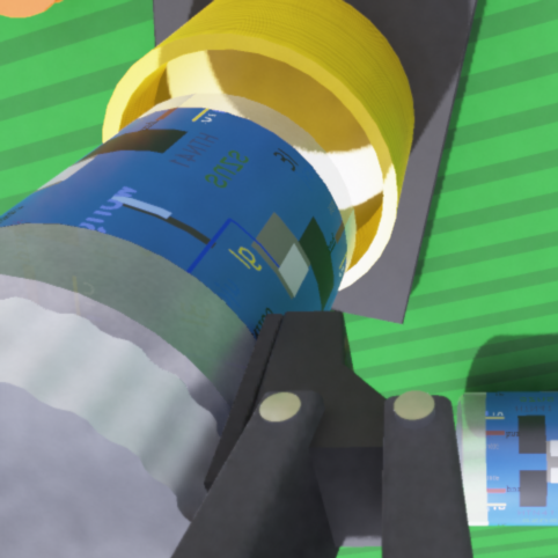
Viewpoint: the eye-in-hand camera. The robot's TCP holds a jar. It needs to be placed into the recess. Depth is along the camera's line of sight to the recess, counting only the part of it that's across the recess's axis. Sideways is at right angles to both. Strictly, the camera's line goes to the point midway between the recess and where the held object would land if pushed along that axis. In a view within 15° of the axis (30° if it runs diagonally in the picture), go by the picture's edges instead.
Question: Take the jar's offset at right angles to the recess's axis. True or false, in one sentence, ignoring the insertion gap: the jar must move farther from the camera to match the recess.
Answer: True, it must move farther from the camera.

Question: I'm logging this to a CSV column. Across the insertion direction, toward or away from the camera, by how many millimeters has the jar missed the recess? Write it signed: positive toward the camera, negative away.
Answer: 1.6

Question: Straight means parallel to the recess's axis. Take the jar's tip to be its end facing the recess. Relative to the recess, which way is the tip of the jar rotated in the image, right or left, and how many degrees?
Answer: Right, 4 degrees
